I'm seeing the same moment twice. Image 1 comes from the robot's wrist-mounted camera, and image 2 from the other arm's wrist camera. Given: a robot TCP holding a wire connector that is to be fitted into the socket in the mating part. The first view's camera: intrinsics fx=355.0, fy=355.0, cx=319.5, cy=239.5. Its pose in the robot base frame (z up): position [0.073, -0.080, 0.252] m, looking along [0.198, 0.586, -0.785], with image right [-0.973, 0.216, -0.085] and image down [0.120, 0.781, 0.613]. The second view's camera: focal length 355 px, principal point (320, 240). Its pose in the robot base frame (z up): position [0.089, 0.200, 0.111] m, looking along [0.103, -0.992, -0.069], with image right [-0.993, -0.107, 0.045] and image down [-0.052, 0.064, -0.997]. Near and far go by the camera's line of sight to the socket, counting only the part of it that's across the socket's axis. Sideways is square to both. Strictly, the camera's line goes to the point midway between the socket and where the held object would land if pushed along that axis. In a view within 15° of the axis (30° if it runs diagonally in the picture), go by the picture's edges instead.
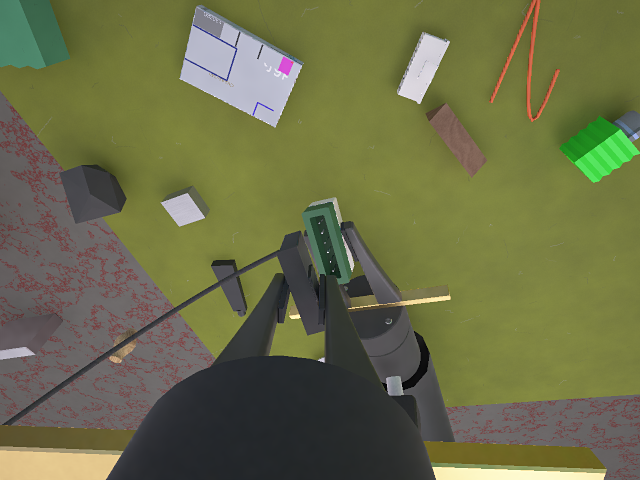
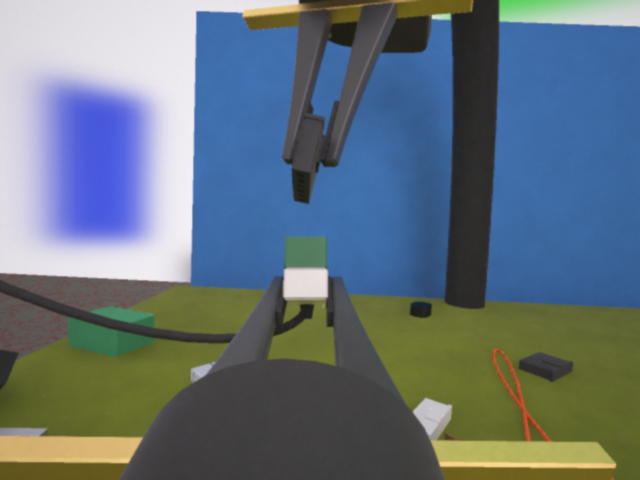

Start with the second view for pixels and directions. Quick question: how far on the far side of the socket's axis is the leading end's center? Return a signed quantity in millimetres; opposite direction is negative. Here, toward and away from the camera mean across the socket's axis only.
2.2

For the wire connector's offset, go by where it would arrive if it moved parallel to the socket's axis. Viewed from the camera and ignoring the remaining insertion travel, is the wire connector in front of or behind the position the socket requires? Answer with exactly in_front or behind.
behind

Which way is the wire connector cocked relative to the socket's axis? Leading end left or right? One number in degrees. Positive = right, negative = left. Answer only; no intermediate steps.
-12

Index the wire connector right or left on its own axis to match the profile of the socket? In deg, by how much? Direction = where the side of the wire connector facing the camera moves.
2° left

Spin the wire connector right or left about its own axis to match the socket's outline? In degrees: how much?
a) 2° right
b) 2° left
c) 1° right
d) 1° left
b

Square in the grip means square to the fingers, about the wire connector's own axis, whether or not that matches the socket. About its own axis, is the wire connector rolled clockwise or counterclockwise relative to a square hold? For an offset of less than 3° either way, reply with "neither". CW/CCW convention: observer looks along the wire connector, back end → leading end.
Counterclockwise
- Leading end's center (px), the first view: (305, 268)
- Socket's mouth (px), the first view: (325, 248)
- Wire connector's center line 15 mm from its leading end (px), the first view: (303, 281)
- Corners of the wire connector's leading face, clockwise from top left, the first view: (284, 235), (300, 230), (325, 300), (309, 304)
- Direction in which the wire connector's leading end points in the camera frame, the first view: [0.01, -0.30, 0.95]
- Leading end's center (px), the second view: (301, 188)
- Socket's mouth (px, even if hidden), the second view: (307, 250)
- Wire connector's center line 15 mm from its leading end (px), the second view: (308, 160)
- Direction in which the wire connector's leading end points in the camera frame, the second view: [-0.22, 0.94, -0.25]
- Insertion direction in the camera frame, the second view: [0.00, 0.97, -0.25]
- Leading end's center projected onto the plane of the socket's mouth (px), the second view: (299, 251)
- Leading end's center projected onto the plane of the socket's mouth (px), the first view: (319, 246)
